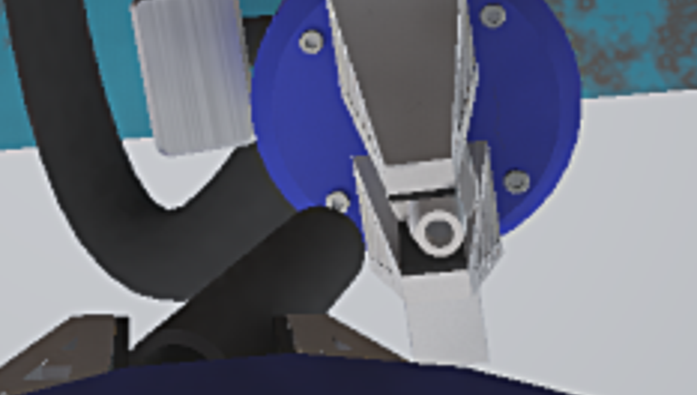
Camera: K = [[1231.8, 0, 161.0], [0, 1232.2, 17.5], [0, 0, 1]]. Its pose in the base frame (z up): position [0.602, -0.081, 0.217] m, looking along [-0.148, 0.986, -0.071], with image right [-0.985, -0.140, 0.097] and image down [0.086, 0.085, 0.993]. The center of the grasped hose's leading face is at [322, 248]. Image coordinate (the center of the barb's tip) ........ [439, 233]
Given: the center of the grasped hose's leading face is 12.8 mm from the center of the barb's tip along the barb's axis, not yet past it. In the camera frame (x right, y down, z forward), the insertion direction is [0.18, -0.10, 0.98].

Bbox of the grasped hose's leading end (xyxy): [280, 205, 365, 290]
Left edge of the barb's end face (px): [416, 232]
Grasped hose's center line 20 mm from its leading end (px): [281, 288]
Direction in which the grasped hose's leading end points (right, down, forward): [0.36, -0.07, 0.93]
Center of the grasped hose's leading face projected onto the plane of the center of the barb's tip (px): [327, 222]
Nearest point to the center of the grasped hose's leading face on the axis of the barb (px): [443, 260]
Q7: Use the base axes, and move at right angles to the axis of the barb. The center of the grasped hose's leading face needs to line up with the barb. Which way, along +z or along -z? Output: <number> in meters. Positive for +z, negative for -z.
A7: 0.003
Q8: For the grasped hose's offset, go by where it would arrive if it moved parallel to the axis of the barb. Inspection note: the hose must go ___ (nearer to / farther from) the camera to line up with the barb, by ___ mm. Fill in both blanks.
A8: Farther from, 1 mm
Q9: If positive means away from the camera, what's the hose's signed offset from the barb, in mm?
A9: -1 mm
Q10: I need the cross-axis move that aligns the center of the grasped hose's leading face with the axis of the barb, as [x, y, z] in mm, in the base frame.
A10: [-14.7, -4.7, 2.8]
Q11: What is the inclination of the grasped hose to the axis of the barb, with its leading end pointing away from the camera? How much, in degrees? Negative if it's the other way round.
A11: 2
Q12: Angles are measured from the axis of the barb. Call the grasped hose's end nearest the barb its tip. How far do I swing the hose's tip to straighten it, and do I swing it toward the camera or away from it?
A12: 2°, toward the camera
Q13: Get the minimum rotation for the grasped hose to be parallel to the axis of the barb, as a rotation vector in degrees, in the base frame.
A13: [-2, -3, -10]
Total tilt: 11°
